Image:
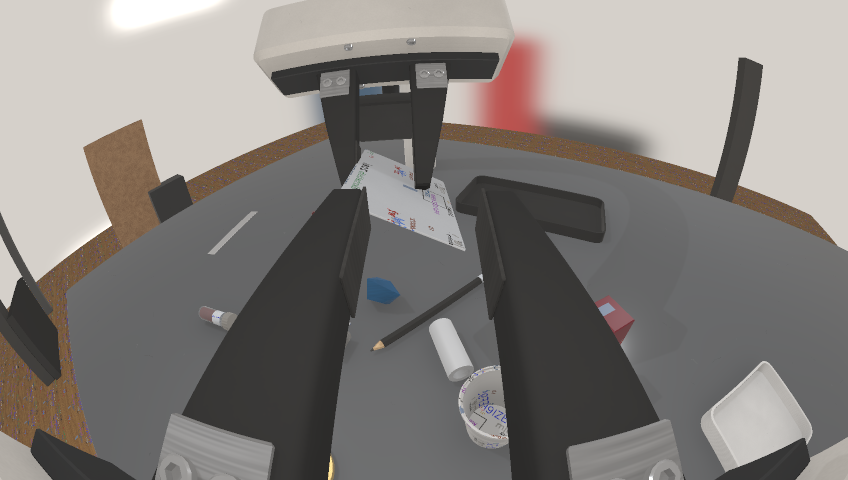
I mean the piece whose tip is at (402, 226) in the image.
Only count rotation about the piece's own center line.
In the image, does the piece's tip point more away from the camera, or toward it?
toward
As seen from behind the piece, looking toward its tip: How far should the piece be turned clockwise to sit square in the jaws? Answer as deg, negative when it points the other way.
28
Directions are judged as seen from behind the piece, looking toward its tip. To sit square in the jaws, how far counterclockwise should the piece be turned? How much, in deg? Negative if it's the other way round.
-28
